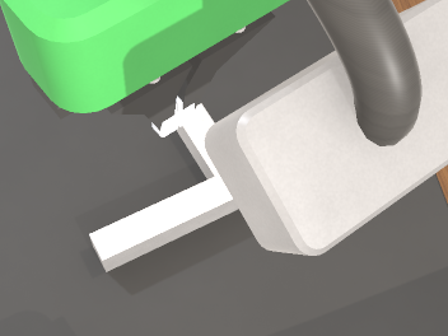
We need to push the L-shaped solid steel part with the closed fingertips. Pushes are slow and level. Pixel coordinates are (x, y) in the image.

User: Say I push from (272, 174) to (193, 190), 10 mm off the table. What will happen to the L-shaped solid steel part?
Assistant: It slides along with almost no turn.

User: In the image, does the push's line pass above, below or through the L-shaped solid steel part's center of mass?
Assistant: Through it

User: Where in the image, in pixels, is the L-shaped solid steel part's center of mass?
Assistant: (186, 192)

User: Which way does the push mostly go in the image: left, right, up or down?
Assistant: left
